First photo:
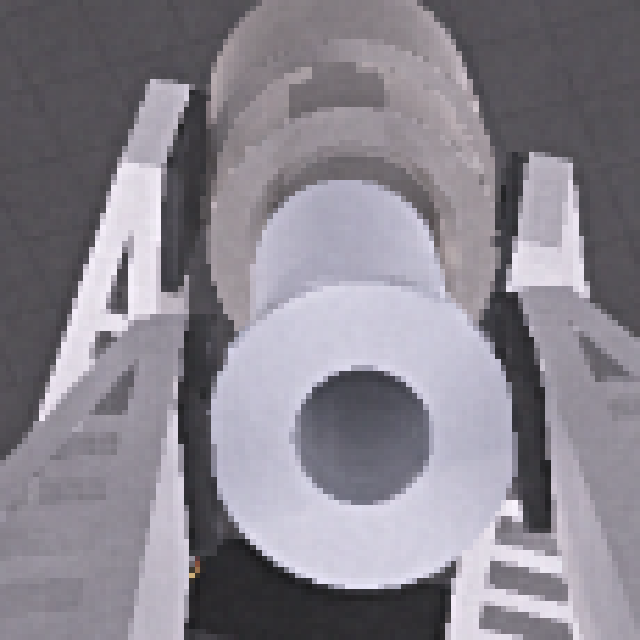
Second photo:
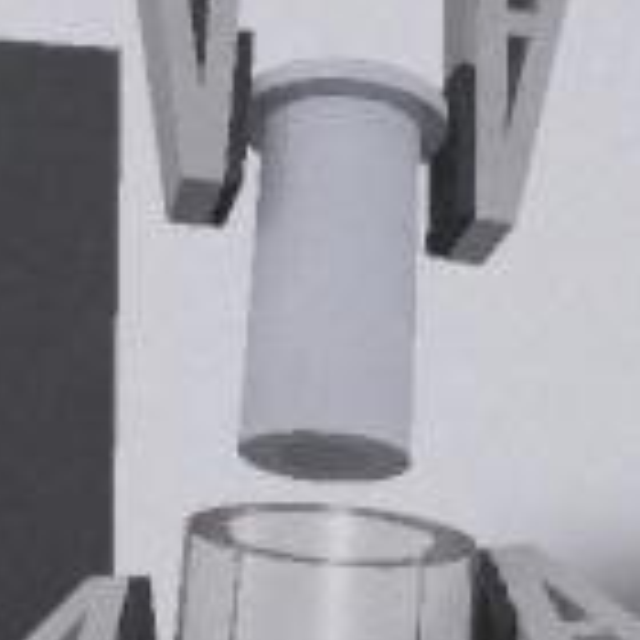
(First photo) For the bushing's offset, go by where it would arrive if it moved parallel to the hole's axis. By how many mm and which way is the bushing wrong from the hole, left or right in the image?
1 mm left
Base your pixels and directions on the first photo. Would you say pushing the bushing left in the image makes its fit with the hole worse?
Yes
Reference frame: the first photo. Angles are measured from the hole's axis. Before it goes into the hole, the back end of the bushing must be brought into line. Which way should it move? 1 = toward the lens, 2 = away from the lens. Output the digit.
2
